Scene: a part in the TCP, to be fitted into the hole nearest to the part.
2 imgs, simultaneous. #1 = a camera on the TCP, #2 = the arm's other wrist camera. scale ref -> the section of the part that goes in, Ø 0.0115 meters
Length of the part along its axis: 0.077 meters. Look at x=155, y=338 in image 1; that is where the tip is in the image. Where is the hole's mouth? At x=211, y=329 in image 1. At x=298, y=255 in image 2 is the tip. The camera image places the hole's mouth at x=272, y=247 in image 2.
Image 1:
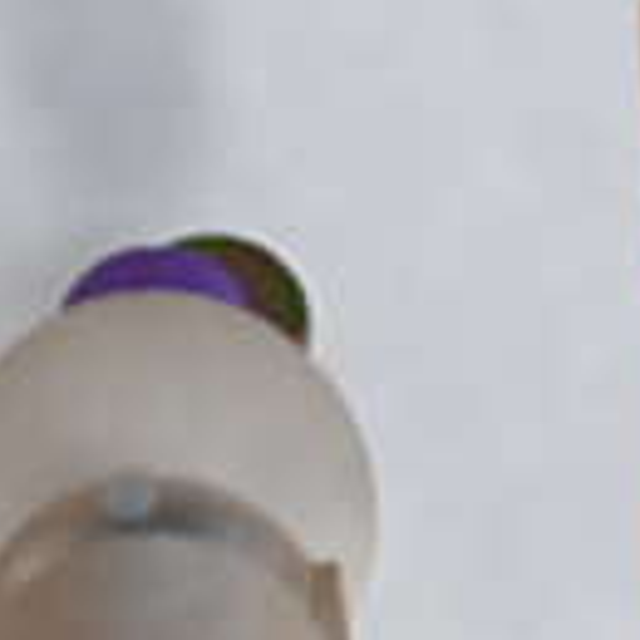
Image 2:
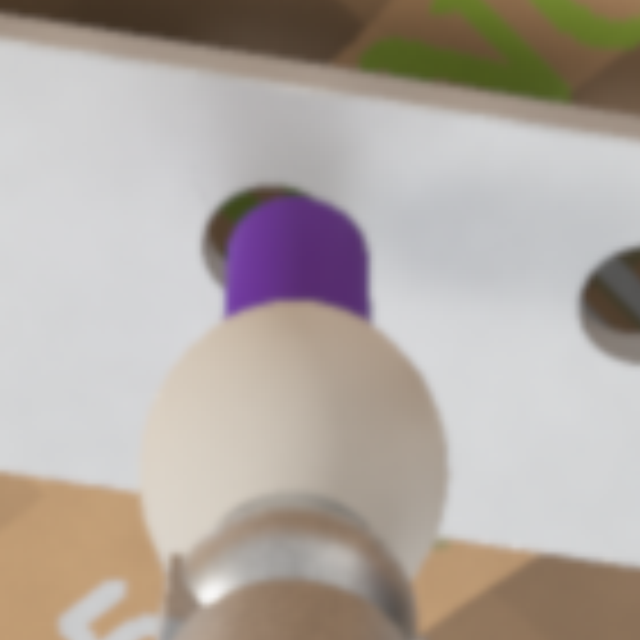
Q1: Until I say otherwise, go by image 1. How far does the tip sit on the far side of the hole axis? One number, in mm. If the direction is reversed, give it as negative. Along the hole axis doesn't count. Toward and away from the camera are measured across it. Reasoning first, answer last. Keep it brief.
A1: Image 1: tip at x=155, y=338, hole at x=211, y=329
Image 2: tip at x=298, y=255, hole at x=272, y=247
Let g be the gap along the axis, d the offset away from image 1's camera, and s the offset to the right in image 1
s ≈ -3.3 mm
In image 1 it looks 0.3 mm out along the axis: 0.31 g + 0.95 d + 0.03 s = 0.3
In image 2 it looks 0.6 mm out along the axis: 0.51 g - 0.19 d + 0.84 s = 0.6
Solving: g = 6.0 mm, d = -1.5 mm
Answer: -1.5
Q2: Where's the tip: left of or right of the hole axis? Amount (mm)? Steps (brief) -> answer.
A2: Tip at x=155, y=338, hole at x=211, y=329
Gap along the axis ≈ 6.0 mm
Pushed straight in, it lands at x=155, y=307
Its miss has a component of 55.9 px left
Scale that way ≈ 16.87 px/mm
Offset = 55.9 / 16.87 = 3.3 mm
Answer: 3.3 mm left
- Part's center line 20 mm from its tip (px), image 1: x=154, y=461
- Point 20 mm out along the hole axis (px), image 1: x=218, y=446
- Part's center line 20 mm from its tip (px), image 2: x=295, y=401
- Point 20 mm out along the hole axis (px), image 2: x=266, y=385
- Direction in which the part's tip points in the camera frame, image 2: [0.01, -0.35, 0.94]
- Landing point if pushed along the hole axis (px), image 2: x=299, y=218
